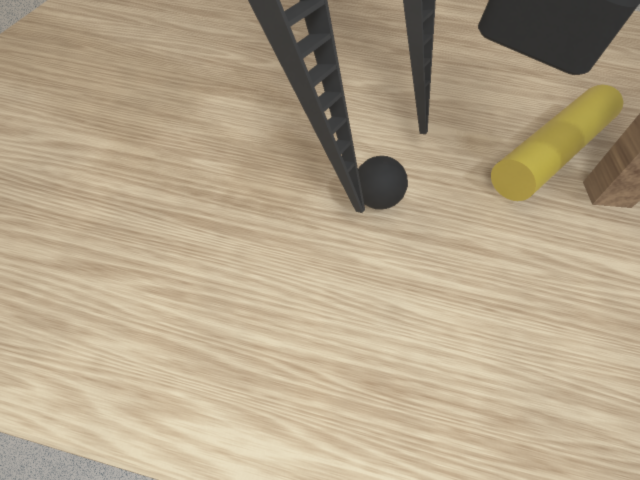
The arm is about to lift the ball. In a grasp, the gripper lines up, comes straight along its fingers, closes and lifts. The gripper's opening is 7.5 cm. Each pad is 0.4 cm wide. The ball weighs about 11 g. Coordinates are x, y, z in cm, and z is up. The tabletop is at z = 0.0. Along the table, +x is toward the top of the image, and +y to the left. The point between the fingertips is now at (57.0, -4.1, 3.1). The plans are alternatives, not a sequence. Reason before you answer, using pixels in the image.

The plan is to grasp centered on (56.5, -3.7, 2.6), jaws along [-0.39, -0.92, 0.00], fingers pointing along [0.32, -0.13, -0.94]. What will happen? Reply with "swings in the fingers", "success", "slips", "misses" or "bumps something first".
Open fingertips: (328, 161) and (451, 202)
Their height above the table: 2.6 cm
Way in: clear.
The fingers overlap it by 0.5 cm from their tips.
They meet a corner or a slope.
That's too steep for friction to hold.
Answer: slips

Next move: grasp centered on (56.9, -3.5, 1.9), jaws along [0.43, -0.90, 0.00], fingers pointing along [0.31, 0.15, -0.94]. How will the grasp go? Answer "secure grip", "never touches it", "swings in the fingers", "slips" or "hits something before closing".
Open fingertips: (325, 203) and (432, 167)
Their height above the table: 1.9 cm
Way in: clear.
The fingers overlap it by 1.3 cm from their tips.
Width at the pads: 3.1 cm
Once gripped, the pads press on it about 15° from head-on.
Weight: about 11 g
Center of mass: (380, 182)
The pads can hold that.
Answer: secure grip
